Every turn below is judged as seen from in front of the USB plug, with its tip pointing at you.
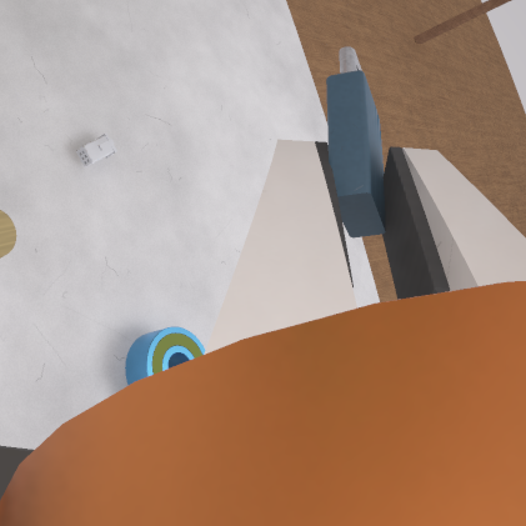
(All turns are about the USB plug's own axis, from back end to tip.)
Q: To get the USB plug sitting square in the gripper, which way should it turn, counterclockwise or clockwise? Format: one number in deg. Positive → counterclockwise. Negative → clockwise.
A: 23.8
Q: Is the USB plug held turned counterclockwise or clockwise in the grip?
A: Clockwise
